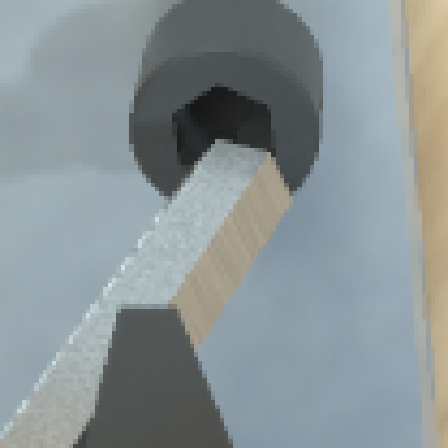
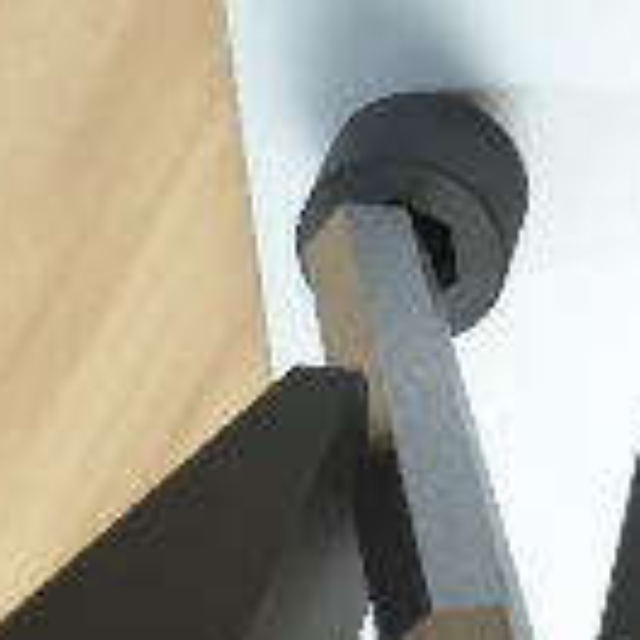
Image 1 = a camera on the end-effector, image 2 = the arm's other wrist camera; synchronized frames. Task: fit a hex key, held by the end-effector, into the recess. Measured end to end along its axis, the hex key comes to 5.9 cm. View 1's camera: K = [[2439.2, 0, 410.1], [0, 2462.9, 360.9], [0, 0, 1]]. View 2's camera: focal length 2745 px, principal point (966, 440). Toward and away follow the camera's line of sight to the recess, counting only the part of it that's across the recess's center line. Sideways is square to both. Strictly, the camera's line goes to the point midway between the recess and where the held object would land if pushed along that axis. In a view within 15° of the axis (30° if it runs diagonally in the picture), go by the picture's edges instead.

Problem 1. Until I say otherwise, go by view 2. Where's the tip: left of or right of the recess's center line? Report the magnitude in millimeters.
2 mm left

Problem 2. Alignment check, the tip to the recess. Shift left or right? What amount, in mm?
2 mm right

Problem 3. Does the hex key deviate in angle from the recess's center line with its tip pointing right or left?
left

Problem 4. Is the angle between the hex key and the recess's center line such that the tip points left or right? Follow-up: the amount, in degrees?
14° left

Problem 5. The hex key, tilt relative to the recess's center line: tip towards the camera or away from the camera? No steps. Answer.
away

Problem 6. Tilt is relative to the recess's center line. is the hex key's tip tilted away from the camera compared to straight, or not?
yes

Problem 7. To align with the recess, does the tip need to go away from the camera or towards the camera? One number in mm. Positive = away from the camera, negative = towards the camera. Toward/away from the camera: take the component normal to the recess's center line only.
1

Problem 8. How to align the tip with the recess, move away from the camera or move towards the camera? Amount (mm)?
1 mm away

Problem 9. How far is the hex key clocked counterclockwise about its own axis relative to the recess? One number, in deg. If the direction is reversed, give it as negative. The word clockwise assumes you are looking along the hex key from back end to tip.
19

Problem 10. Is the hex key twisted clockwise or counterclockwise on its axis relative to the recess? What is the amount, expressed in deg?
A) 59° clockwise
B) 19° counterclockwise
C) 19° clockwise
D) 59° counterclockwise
B
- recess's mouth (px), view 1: (224, 135)
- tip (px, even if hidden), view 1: (242, 184)
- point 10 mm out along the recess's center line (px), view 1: (215, 198)
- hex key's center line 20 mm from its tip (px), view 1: (143, 329)
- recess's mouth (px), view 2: (401, 254)
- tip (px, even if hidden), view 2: (366, 252)
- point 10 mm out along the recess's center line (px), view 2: (373, 325)
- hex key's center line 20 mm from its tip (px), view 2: (399, 391)
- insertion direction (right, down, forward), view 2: [0.00, -0.51, 0.86]
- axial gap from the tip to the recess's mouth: 4 mm
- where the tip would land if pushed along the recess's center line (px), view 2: (378, 226)
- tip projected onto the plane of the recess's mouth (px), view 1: (245, 160)

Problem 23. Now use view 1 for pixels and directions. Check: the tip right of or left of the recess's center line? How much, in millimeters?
2 mm right

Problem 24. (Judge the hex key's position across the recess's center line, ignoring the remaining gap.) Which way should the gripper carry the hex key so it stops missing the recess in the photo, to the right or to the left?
It should carry it to the left.
